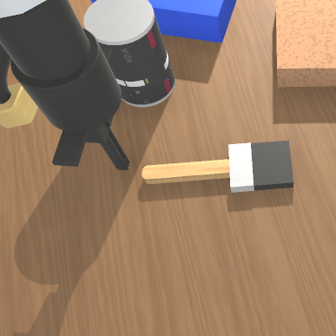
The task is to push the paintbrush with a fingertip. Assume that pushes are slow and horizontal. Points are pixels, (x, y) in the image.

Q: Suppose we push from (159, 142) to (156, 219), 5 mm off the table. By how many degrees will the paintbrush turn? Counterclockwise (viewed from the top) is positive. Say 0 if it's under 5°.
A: 34

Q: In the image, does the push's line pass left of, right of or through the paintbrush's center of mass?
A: Left of it

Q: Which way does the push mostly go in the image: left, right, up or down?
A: down
